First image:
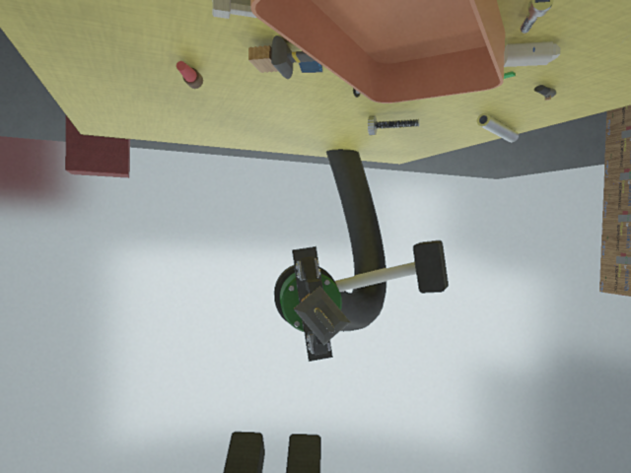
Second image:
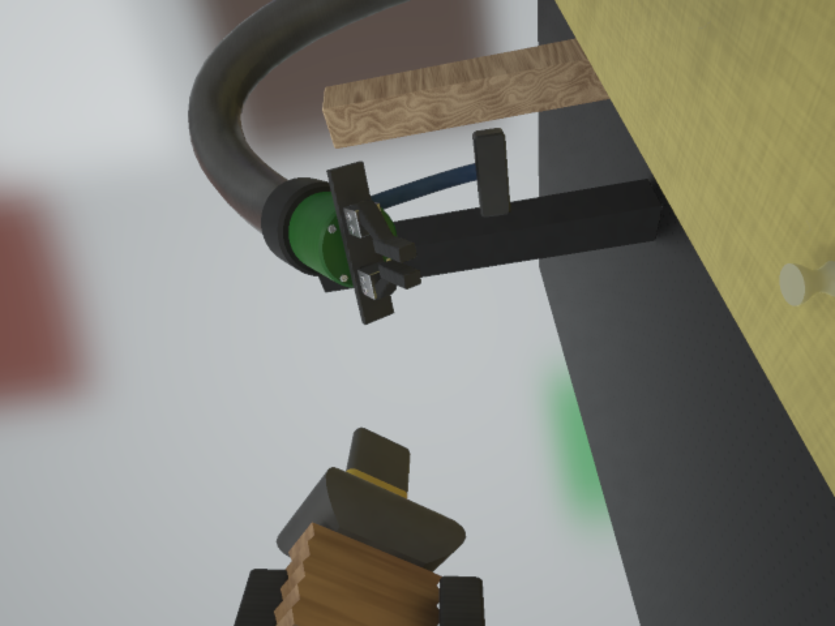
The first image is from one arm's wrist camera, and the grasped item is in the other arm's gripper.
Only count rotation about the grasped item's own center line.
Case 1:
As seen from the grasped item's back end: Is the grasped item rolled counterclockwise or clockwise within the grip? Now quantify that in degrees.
clockwise, 31.5°
